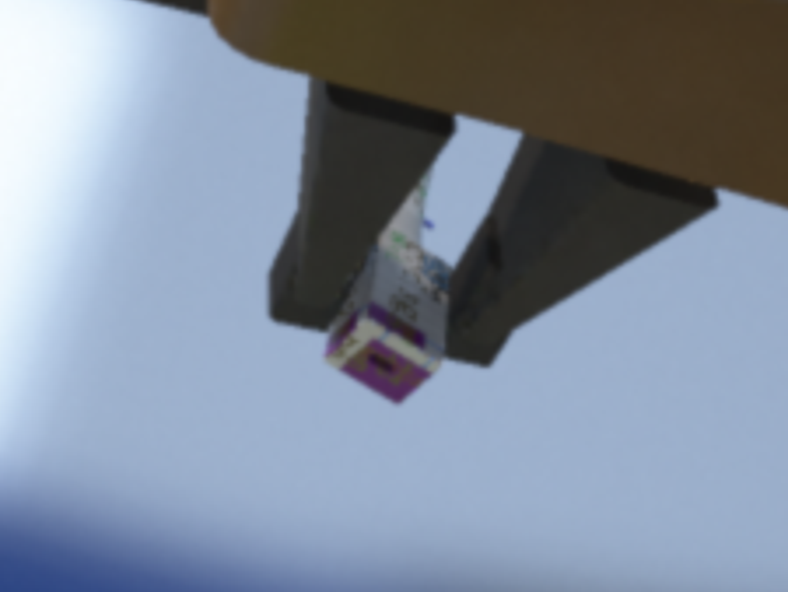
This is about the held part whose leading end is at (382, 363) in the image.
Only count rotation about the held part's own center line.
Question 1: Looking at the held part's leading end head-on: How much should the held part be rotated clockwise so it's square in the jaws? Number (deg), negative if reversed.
-15.5
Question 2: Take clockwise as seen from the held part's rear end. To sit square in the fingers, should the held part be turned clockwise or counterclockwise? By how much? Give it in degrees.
Clockwise, 15.5°
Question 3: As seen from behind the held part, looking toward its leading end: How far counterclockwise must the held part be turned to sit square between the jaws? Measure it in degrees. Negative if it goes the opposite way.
-15.5
